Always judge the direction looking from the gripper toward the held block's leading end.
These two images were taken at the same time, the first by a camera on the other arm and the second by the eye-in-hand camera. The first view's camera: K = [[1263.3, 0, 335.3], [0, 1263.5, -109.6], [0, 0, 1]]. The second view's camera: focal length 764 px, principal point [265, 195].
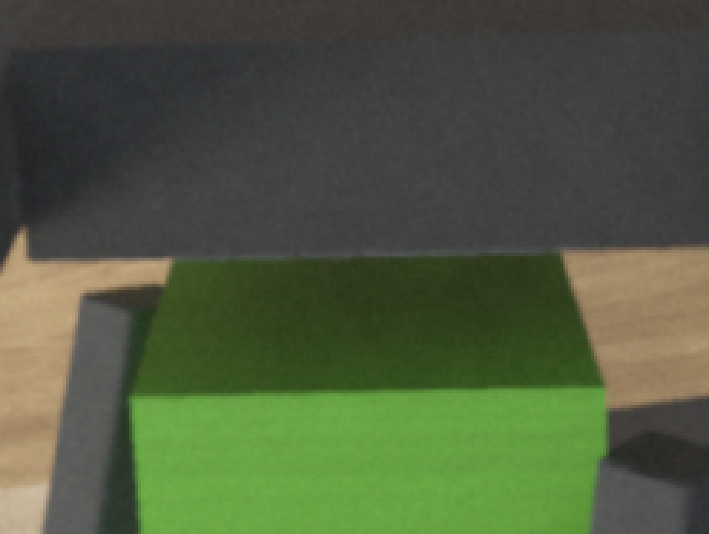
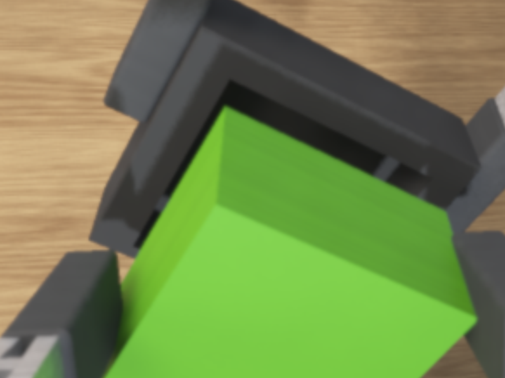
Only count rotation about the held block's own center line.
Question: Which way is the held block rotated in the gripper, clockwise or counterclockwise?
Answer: Clockwise
